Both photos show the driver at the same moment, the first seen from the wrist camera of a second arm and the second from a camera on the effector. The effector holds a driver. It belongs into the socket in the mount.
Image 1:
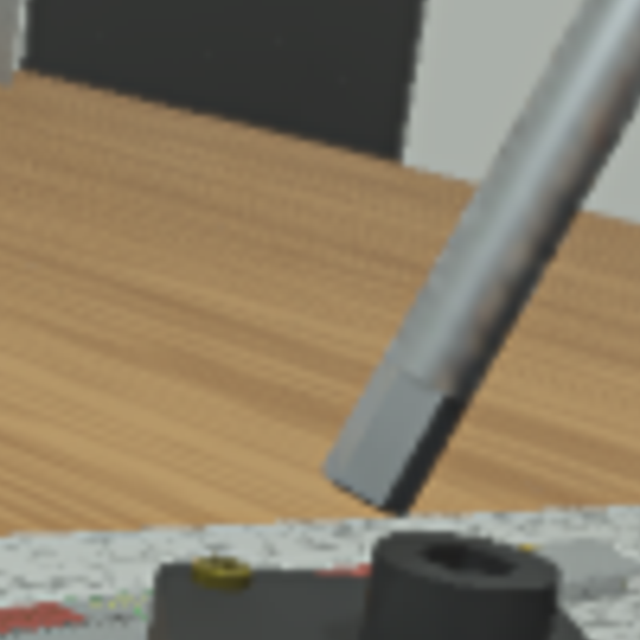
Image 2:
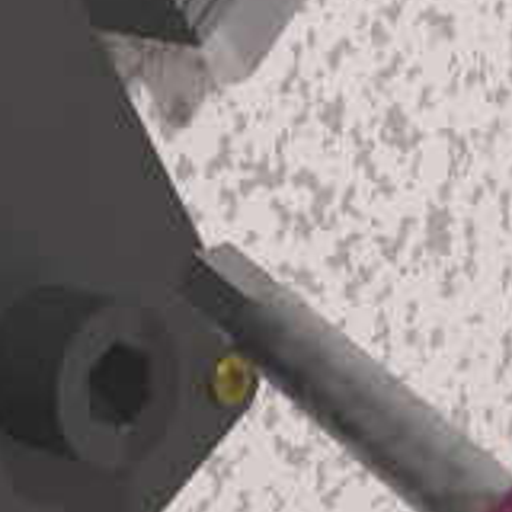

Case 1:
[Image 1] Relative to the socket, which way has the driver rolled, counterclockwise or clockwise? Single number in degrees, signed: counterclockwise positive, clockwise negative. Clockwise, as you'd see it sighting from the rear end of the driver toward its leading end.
-20.4
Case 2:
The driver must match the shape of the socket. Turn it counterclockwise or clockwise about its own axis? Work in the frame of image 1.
counterclockwise
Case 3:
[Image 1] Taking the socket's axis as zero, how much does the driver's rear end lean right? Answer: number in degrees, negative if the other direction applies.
20.2
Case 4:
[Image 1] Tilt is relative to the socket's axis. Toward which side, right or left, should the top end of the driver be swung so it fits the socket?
left
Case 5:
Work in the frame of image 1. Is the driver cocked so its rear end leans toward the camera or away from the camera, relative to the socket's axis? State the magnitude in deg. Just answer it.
away, 8.2°
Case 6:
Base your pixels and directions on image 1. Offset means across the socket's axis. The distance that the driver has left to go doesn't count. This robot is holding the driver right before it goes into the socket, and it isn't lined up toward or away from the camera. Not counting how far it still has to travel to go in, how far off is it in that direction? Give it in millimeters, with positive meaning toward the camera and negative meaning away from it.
+7.8 mm
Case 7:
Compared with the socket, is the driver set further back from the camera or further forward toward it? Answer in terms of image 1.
Further forward
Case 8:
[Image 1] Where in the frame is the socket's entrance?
(468, 558)
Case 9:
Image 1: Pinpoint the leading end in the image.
(361, 497)
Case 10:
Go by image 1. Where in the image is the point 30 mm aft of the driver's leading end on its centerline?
(560, 143)
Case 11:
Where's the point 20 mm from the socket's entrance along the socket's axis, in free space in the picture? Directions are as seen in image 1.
(509, 311)
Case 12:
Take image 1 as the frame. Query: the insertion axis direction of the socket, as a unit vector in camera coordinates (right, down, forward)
[-0.17, 0.96, 0.24]
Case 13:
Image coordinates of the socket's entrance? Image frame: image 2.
(120, 386)
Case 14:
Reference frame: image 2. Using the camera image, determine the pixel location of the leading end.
(210, 276)
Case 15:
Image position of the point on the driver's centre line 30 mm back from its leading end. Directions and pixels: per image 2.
(399, 437)
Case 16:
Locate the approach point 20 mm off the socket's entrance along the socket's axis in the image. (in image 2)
(292, 433)
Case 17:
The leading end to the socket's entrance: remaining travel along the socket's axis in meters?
0.0056 m
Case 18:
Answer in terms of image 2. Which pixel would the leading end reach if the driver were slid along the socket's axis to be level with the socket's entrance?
(163, 265)
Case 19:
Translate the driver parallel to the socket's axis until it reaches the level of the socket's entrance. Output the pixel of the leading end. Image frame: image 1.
(350, 568)
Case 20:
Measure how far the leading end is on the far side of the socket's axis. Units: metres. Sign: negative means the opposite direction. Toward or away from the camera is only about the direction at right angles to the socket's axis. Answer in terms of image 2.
0.0022
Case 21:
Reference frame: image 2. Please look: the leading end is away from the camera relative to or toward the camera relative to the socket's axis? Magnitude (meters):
away, 0.0022 m
